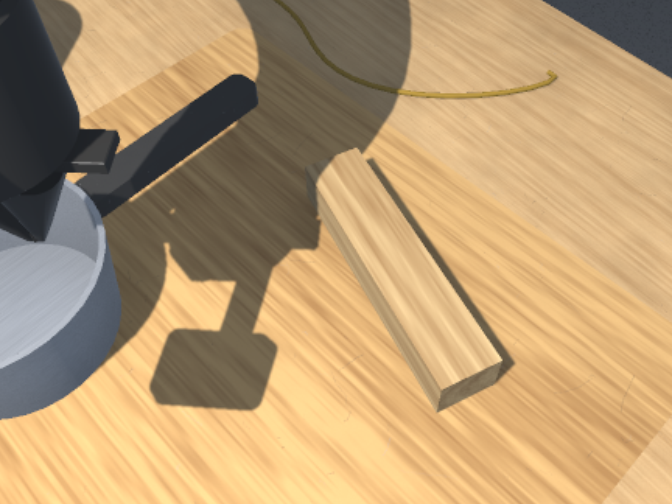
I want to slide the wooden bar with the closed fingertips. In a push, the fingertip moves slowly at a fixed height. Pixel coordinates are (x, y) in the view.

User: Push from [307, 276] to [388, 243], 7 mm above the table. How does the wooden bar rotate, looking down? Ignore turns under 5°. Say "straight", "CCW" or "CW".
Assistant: CW
